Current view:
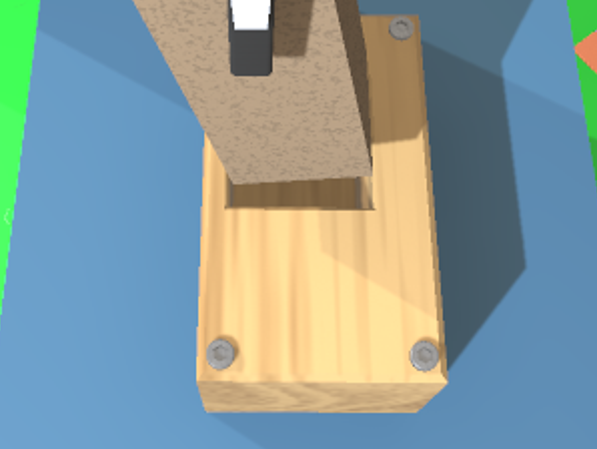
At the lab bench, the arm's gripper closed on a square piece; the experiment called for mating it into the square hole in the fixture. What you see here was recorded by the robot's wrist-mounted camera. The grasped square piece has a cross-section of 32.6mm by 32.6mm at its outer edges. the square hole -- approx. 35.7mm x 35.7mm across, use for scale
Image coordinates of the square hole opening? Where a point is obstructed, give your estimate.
(300, 139)
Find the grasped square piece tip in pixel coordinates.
(302, 118)
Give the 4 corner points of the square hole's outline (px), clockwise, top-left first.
(231, 75), (367, 76), (373, 206), (228, 205)
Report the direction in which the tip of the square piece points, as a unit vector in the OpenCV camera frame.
[0.19, 0.49, 0.85]
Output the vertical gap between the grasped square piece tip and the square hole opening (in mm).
15.4
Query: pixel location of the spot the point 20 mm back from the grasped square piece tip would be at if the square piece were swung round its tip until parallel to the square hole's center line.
(306, 82)
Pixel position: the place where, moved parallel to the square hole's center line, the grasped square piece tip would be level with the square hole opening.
(299, 143)
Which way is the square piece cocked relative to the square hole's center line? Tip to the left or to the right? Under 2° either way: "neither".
right
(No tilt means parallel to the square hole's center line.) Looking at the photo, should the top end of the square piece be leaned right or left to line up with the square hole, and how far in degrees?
Right, 11°
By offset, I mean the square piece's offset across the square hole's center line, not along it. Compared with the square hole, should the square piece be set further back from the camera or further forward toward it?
Further back
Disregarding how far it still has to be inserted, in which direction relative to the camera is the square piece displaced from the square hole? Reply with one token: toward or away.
toward
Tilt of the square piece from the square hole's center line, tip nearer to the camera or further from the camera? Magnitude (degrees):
1° nearer
